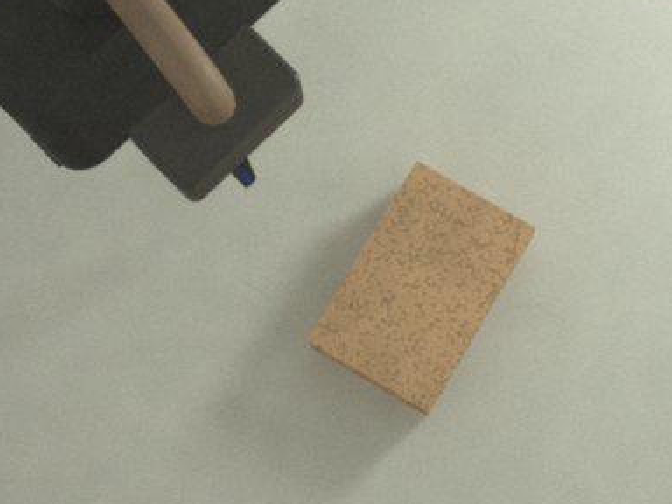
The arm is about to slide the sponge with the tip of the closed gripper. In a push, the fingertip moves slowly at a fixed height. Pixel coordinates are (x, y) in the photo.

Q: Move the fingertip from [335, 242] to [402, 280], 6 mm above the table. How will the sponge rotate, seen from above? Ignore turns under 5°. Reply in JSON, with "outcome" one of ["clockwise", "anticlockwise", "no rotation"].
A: {"outcome": "no rotation"}

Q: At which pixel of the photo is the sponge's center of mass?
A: [422, 289]

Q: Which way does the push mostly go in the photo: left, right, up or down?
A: right
